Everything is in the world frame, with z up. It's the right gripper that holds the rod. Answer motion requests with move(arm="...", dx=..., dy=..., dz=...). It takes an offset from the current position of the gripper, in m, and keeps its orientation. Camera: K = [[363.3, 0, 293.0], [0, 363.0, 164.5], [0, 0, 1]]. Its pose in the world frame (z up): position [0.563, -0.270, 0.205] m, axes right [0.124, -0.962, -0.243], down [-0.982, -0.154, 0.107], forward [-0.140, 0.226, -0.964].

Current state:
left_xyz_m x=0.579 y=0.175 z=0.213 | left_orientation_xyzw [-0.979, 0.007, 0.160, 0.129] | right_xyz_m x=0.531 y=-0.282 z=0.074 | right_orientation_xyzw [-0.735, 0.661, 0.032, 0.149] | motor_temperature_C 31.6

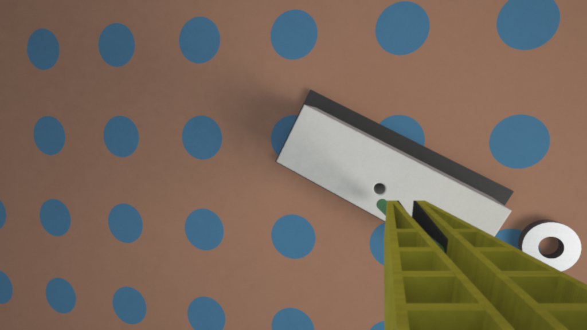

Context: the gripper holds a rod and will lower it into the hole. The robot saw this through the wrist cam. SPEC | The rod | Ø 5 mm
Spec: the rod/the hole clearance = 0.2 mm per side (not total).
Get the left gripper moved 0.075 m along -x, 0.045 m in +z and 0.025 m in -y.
move(arm="left", dx=-0.075, dy=-0.025, dz=0.045)

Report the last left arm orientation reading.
[-0.979, 0.007, 0.160, 0.129]

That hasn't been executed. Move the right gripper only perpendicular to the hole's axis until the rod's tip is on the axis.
move(arm="right", dx=0.005, dy=0.002, dz=0.000)
